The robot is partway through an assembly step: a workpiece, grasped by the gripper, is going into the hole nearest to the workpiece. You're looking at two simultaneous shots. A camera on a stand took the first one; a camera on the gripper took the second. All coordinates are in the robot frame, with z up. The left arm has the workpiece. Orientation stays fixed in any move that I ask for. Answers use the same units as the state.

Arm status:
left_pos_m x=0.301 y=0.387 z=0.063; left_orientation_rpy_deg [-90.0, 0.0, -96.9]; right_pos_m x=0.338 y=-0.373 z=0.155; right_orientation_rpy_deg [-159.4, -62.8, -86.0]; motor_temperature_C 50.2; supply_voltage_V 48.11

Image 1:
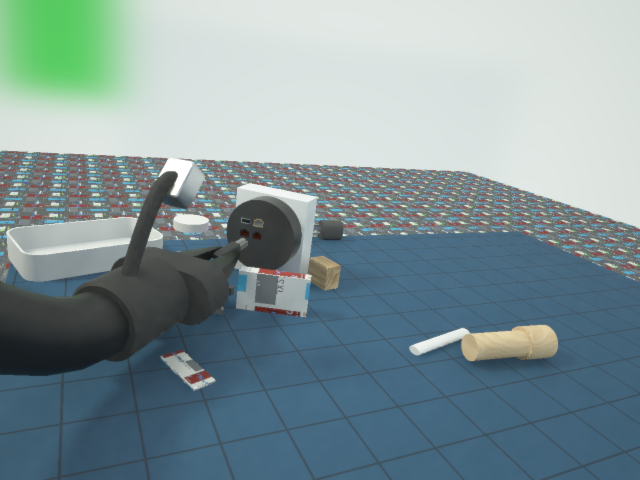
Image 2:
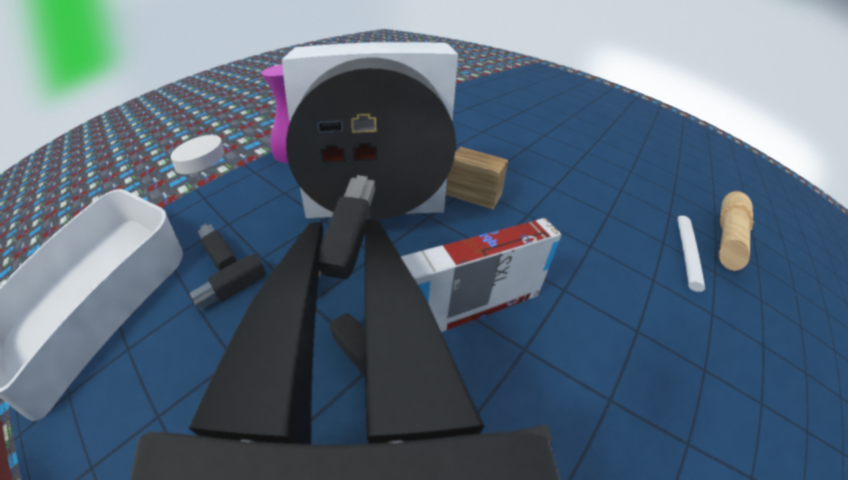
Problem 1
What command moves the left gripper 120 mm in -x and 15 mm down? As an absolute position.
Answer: x=0.181 y=0.387 z=0.048
